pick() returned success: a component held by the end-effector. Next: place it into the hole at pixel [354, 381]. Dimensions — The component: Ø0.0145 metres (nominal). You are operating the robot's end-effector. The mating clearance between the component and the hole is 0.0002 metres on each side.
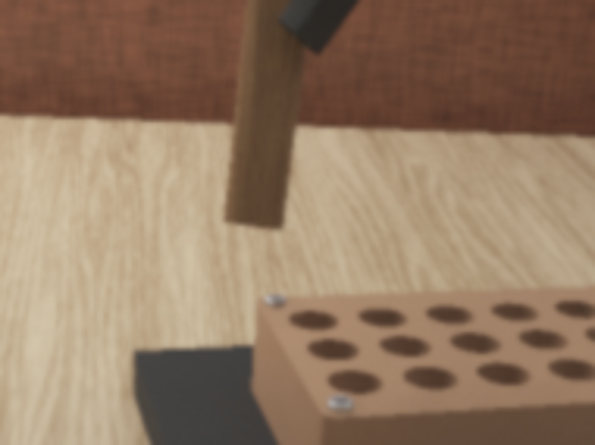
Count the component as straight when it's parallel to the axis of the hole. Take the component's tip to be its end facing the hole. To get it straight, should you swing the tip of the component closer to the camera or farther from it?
farther
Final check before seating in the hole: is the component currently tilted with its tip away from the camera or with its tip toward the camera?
It is tilted with its tip 16° toward the camera.
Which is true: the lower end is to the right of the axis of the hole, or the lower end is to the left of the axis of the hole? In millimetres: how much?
27.6 mm left
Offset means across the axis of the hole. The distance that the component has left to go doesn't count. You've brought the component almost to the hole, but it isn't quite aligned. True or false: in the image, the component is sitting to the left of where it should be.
True
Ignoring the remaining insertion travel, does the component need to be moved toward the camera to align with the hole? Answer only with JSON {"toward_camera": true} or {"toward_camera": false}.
{"toward_camera": false}
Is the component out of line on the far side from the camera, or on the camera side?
On the camera side, 7.3 mm.
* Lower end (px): (253, 226)
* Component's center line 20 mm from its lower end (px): (263, 137)
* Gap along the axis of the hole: 41.6 mm
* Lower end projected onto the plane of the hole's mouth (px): (247, 387)
